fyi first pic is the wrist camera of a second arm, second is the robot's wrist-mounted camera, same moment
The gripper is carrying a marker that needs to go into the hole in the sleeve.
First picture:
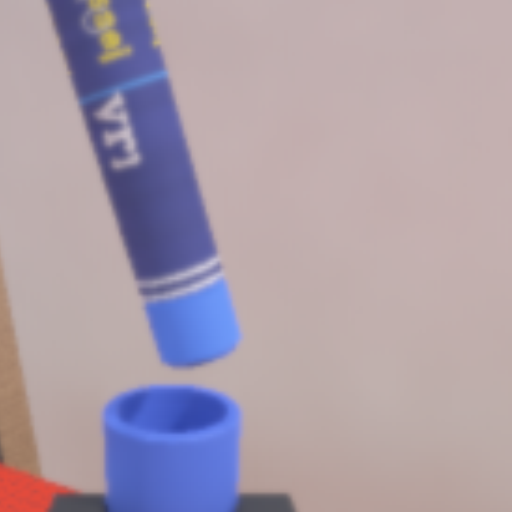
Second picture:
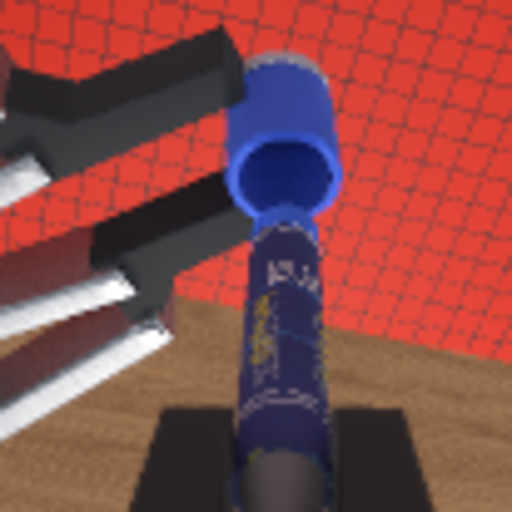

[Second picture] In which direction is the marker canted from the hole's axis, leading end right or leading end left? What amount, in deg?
right, 2°

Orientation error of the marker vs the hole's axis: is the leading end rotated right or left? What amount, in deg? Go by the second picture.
right, 2°

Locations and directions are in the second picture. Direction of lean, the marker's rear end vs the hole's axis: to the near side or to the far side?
near side

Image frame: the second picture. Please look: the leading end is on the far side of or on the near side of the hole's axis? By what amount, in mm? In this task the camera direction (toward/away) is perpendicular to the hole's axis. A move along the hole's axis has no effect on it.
far side, 4.8 mm
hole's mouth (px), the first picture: [171, 409]
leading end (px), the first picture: [202, 354]
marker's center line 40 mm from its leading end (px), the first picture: [108, 41]
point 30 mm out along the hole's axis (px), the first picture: [171, 193]
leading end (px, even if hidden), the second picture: [285, 234]
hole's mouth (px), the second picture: [285, 179]
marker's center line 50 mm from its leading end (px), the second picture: [283, 367]
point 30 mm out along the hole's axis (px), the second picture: [295, 292]
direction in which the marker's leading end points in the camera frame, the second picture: [0.00, -0.48, 0.88]
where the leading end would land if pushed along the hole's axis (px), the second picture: [282, 202]
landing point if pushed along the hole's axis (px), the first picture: [201, 416]

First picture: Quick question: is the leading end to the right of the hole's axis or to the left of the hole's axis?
right

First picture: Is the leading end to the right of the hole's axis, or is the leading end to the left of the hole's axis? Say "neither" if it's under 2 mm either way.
right
